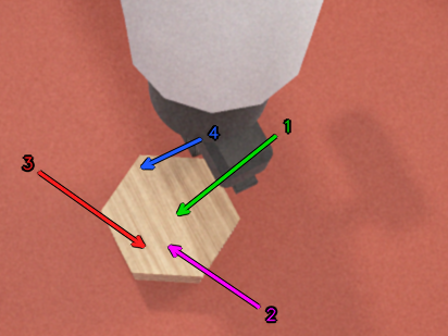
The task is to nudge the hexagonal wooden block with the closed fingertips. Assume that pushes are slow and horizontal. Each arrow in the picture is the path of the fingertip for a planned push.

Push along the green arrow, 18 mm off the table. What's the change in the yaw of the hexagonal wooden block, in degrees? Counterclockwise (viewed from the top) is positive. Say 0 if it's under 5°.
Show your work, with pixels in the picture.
The push goes from (275, 136) to (178, 213).
In the picture, it goes mostly left.
The center of mass is at (170, 221).
The push's line passes through the center of mass.
Pushing left, through the center of mass, slides it with almost no turn.
Answer: 0
